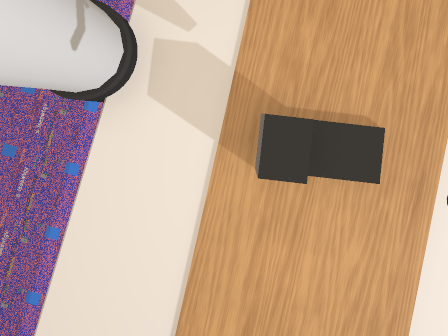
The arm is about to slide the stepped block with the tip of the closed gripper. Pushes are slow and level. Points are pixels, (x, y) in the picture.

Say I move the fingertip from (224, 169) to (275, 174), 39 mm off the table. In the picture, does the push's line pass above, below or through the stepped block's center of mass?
Below it

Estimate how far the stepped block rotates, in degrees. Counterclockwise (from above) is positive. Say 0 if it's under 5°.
23
